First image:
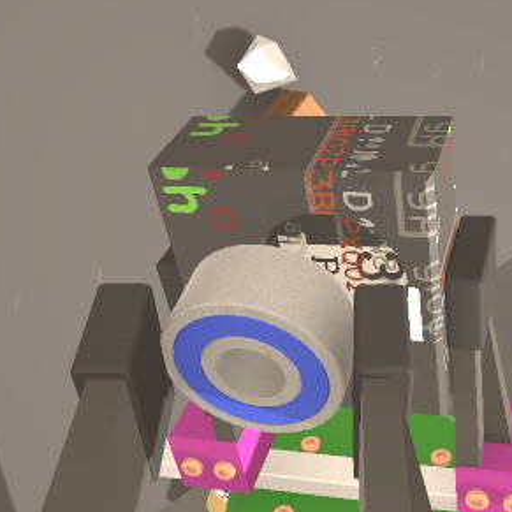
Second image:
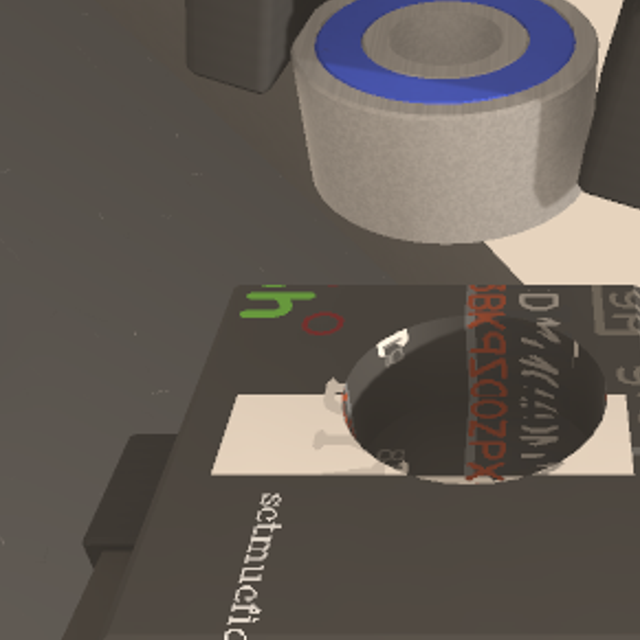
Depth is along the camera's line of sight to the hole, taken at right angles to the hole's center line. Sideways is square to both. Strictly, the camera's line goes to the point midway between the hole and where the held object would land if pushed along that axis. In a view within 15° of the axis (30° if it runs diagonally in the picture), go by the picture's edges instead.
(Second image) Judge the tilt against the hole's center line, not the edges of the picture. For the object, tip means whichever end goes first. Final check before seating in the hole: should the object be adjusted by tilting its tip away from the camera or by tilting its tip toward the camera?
It should be adjusted by tilting its tip 5° toward the camera.
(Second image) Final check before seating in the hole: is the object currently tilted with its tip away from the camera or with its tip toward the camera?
It is tilted with its tip 5° away from the camera.
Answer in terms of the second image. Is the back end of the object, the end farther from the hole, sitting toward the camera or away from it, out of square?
Toward the camera
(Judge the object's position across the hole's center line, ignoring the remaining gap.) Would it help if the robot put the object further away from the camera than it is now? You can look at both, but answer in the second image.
No
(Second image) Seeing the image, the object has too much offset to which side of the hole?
The left
